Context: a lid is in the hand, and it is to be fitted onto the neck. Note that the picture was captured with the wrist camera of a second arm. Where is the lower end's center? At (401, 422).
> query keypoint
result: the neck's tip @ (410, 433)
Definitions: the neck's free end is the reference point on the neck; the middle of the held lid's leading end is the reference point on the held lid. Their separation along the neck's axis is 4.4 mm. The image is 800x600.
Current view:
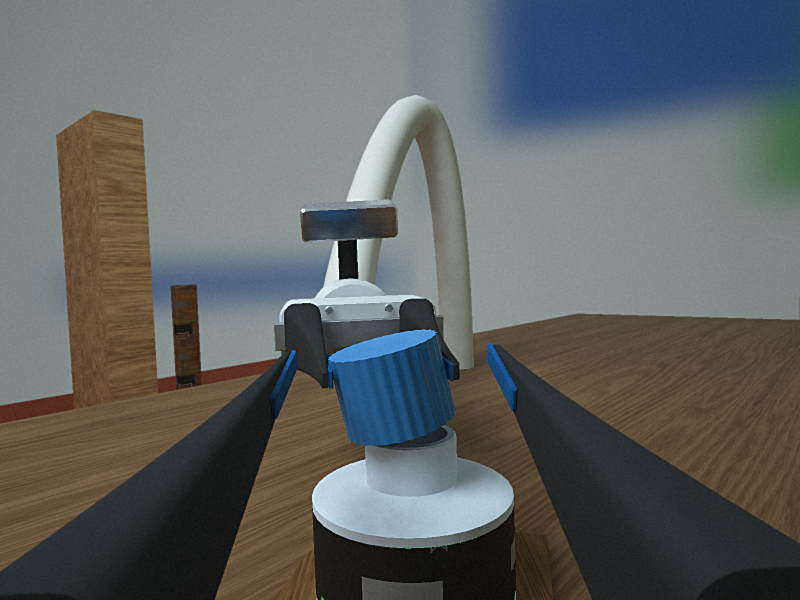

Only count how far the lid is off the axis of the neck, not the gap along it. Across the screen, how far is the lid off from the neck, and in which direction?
3 mm to the left
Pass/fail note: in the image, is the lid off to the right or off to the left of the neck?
Off to the left
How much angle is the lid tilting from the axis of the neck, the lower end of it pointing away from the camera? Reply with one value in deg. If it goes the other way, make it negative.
2
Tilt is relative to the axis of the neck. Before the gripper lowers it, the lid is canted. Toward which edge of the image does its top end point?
Left
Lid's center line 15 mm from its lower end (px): (391, 383)
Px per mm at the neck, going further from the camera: 0.8
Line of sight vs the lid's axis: 72°
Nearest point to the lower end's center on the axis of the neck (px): (409, 421)
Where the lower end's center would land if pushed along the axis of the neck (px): (402, 434)
